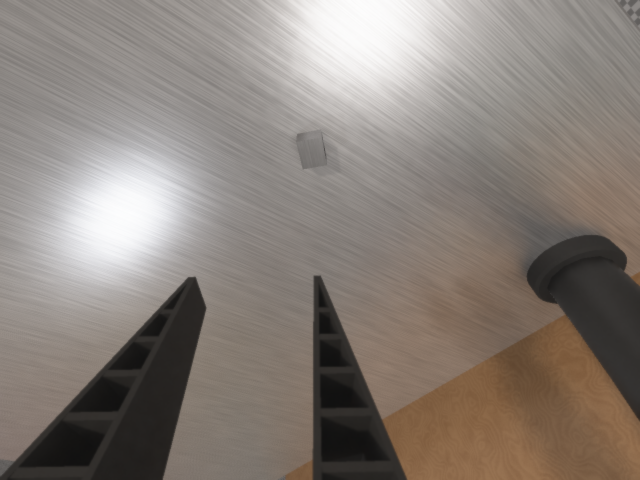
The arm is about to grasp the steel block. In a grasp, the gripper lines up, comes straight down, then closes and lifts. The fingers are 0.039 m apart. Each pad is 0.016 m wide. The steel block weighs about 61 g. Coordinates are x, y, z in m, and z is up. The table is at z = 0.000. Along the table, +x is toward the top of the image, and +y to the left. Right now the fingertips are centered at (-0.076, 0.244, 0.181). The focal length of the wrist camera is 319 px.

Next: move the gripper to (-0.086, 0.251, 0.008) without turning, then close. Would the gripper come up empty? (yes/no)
yes

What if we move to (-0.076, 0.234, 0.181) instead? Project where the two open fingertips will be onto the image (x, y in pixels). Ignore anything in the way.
(230, 292) and (342, 291)

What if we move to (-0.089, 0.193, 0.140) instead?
(339, 244) and (421, 243)
